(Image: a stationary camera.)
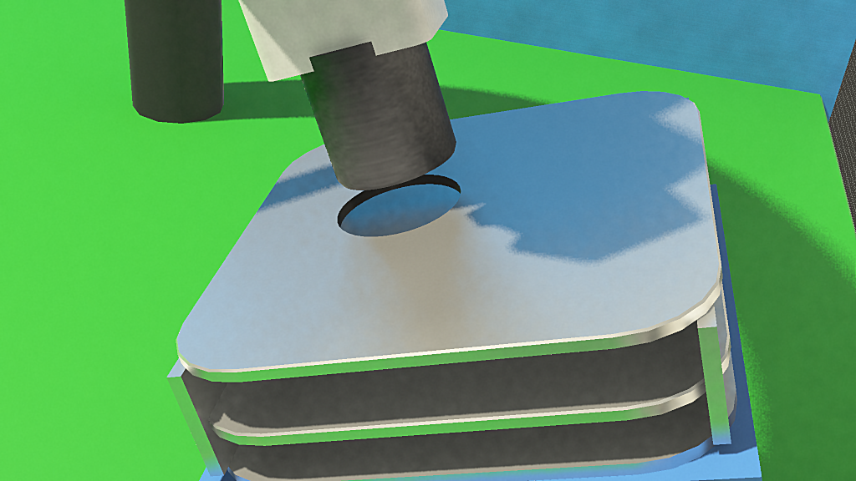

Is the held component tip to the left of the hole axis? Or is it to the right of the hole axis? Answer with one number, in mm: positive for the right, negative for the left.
2.3

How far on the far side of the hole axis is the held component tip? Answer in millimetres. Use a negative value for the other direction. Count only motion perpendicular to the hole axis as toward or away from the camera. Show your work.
Tip at [398, 164], hole at [398, 204]
Gap along the axis ≈ 7.8 mm
Pushed straight in, it lands at [406, 194]
Its miss has a component of 6.8 px further from the camera
Scale that way ≈ 1.87 px/mm
Offset = 6.8 / 1.87 = 3.6 mm
So: 3.6

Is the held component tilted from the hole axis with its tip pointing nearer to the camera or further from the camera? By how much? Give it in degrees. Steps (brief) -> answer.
If it were straight, the held component would be seen about 67° from end-on
It's seen about 72° from end-on
Its back end leans 72 - 67 = 5° further from the camera, so its tip points nearer to the camera
So: nearer, 5 degrees

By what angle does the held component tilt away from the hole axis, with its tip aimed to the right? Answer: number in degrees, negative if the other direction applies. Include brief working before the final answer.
Tip at [398, 164]
30 mm back along its center line: [355, 35]
If it were straight, that would be at [362, 36]
The difference has a component of 6.2 px to the left
At about 4.77 px/mm, that's 6.2 / 4.77 = 1.3 mm
Its back end leans asin(1.3 / 30) = 2° that way, so its tip points to the right
So: 2
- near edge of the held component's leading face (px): [403, 182]
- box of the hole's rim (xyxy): [337, 174, 460, 236]
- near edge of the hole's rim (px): [406, 231]
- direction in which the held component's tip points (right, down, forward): [0.29, 0.88, 0.38]
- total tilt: 6 degrees
